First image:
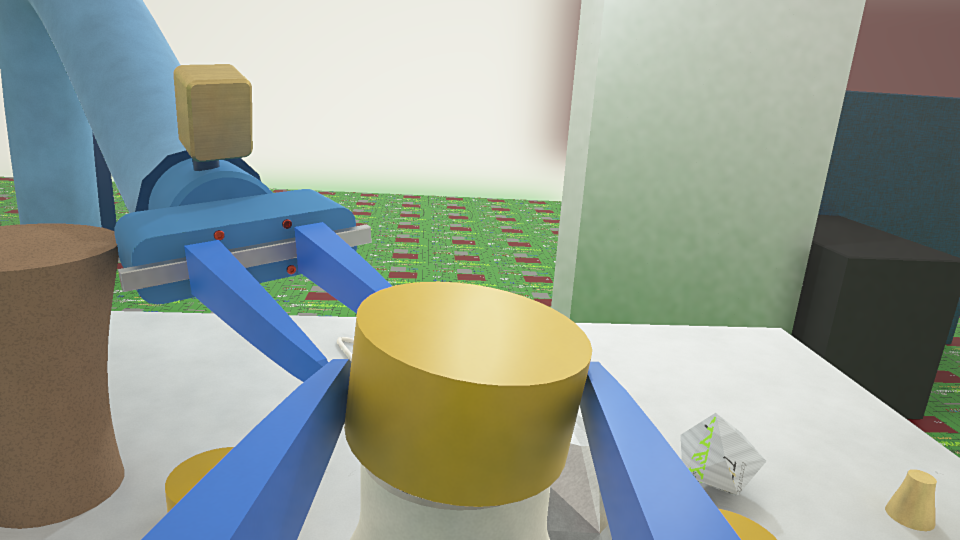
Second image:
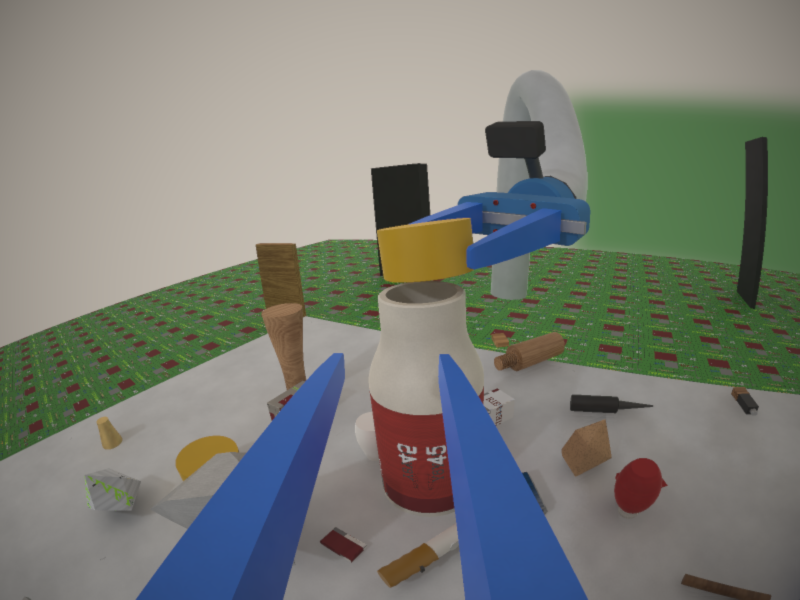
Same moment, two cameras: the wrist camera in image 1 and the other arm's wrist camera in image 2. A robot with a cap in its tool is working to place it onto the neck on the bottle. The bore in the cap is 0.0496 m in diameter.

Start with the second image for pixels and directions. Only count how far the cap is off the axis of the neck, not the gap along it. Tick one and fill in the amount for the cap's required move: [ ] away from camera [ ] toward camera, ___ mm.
Toward camera, 7.2 mm
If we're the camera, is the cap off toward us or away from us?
away from us
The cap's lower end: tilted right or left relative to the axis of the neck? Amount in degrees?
right, 4.1°
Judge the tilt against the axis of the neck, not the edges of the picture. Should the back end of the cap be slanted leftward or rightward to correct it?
It should be slanted rightward.
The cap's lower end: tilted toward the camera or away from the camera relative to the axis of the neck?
toward
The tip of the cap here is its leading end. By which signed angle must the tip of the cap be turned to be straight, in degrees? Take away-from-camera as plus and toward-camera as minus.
+4.6°
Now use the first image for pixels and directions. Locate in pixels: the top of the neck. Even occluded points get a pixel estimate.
(457, 443)
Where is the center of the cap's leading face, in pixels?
(456, 431)
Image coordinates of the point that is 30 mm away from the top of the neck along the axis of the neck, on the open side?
(463, 335)
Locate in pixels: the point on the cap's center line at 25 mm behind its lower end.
(473, 336)
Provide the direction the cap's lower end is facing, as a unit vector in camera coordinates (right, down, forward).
[-0.16, 0.93, 0.32]
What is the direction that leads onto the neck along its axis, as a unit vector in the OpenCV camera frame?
[-0.06, 0.95, 0.30]
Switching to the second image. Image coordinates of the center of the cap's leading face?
(430, 272)
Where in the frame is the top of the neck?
(421, 292)
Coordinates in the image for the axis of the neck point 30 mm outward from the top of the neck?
(418, 238)
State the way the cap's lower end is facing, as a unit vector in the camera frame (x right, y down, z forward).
[0.14, 0.97, 0.22]
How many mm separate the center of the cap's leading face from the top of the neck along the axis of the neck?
9.2 mm
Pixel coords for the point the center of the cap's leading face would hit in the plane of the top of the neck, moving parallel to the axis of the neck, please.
(430, 287)
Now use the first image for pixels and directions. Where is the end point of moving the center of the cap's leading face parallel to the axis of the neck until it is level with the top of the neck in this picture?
(455, 464)
